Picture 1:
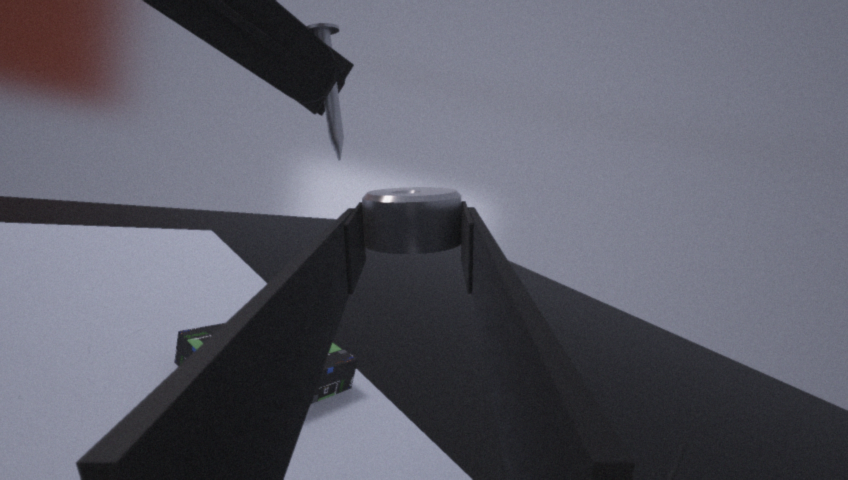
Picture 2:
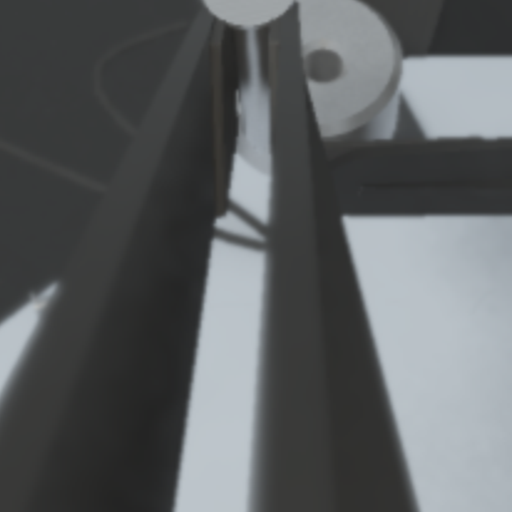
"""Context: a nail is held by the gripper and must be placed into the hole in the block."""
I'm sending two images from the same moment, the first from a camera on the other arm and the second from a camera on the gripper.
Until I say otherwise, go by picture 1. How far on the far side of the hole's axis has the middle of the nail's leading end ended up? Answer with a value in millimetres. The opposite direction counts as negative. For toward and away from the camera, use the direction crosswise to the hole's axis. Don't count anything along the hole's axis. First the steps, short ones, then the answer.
Picture 1: leading end at (339, 160), hole at (405, 191)
Picture 2: leading end at (261, 151), hole at (323, 61)
Let g be the gap along the axis, d the offset away from picture 1's camera, and s the offset to the right in picture 1
s ≈ -22.7 mm
In picture 1 it looks 12.0 mm out along the axis: 1.0 g + 0.1 d + 0.01 s = 12.0
In picture 2 it looks -9.6 mm across the axis (right is positive): -0.96 d - 0.27 s = -9.6
Solving: g = 10.6 mm, d = 16.4 mm
Final answer: +16.4

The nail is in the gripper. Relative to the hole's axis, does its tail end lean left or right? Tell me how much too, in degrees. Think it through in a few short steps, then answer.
Leading end at (339, 160)
30 mm back along its center line: (328, 74)
If it were straight, that would be at (334, 74)
The difference has a component of 6.3 px left
At about 2.89 px/mm, that's 6.3 / 2.89 = 2.2 mm
Its tail end leans asin(2.2 / 30) = 4° that way, so its leading end points right
Final answer: 4° left

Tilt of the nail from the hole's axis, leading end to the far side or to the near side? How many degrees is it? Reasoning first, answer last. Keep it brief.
Leading end at (339, 160)
30 mm back along its center line: (328, 74)
If it were straight, that would be at (334, 74)
The difference has a component of 0.3 px to the far side
At about 0.52 px/mm, that's 0.3 / 0.52 = 0.6 mm
Its tail end leans asin(0.6 / 30) = 1° that way, so its leading end points to the near side
Final answer: 1° to the near side

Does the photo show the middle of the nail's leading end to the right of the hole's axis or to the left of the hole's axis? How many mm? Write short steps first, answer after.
Leading end at (339, 160), hole at (405, 191)
Gap along the axis ≈ 10.7 mm
Pushed straight in, it lands at (341, 189)
Its miss has a component of 64.1 px left
Scale that way ≈ 2.83 px/mm
Offset = 64.1 / 2.83 = 22.7 mm
Final answer: 22.7 mm left

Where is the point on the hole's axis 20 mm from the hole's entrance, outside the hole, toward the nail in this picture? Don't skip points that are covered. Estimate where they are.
(403, 131)

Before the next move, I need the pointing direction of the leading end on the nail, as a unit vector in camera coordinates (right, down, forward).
[0.10, 0.98, 0.19]

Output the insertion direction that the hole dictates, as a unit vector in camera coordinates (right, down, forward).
[0.02, 0.98, 0.21]

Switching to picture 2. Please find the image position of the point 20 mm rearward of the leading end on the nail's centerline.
(256, 88)

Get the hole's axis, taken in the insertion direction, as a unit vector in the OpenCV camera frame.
[-0.01, 0.59, 0.81]

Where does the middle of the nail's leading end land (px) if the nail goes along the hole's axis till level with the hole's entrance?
(263, 185)
